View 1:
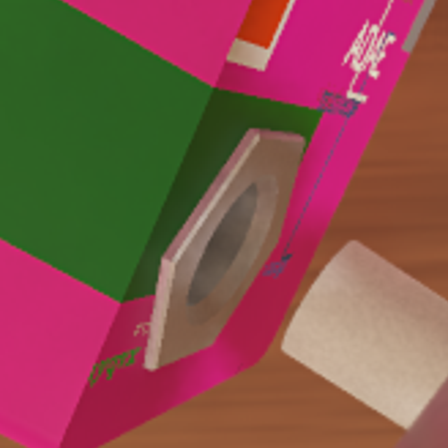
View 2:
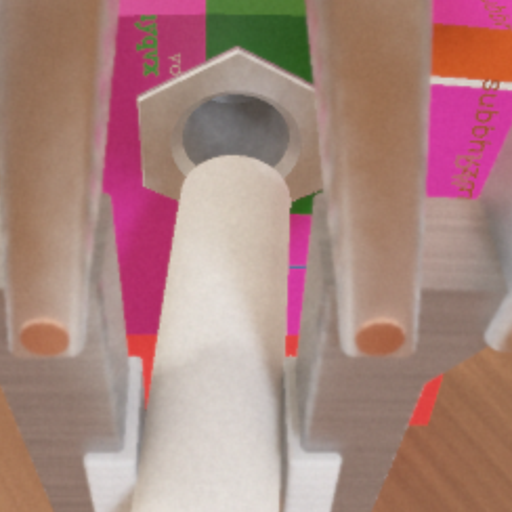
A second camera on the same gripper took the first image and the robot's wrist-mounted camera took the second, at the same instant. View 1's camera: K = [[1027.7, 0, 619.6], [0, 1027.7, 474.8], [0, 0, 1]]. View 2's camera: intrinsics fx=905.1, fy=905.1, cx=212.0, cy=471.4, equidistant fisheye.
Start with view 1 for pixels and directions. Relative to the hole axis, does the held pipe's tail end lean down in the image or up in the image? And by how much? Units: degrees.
down, 4 degrees
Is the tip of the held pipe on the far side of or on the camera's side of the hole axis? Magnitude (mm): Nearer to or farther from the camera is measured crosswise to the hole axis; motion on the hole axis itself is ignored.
far side, 2.3 mm
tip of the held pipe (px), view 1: (319, 296)
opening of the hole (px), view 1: (233, 251)
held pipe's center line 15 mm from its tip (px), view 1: (422, 362)
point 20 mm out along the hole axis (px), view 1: (382, 333)
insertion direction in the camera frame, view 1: [-0.87, -0.48, -0.14]
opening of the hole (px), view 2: (236, 145)
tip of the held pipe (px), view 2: (235, 198)
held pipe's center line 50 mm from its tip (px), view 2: (208, 475)
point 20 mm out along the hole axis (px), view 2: (238, 226)
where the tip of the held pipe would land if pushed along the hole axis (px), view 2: (234, 156)
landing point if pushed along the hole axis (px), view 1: (239, 251)
